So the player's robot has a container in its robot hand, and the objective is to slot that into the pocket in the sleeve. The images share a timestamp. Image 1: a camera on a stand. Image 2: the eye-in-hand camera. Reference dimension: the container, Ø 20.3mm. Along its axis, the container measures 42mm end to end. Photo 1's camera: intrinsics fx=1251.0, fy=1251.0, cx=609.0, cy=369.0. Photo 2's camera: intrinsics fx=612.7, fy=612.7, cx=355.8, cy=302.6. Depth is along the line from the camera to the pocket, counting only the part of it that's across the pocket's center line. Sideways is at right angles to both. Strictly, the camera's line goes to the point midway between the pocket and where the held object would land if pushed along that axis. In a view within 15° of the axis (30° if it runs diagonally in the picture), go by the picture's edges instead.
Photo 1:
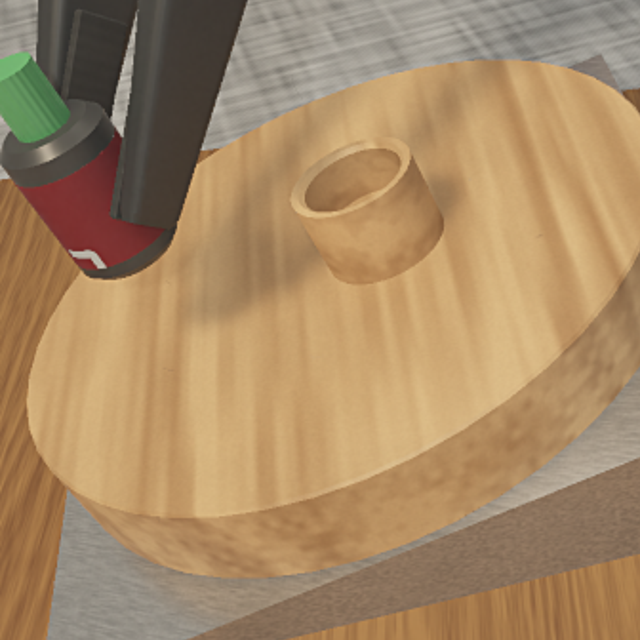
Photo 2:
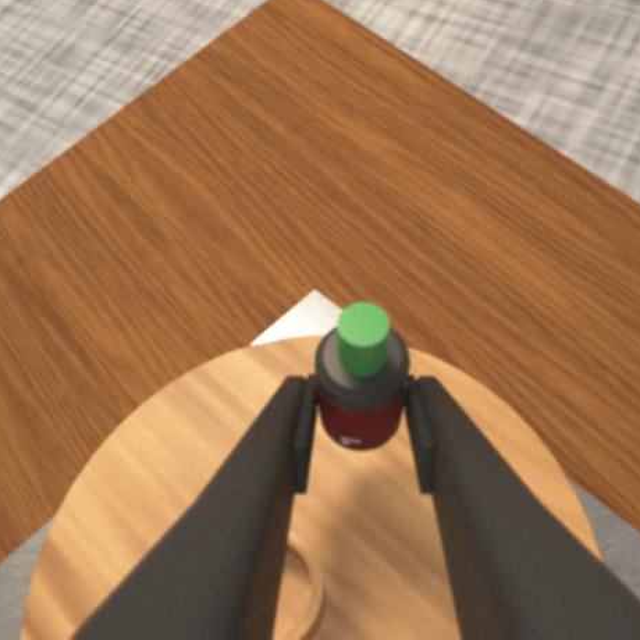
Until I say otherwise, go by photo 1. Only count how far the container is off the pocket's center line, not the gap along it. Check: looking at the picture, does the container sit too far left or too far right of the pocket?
Too far left
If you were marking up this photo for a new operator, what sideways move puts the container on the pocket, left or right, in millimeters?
Right, 43.6 mm
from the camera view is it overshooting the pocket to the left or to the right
to the left
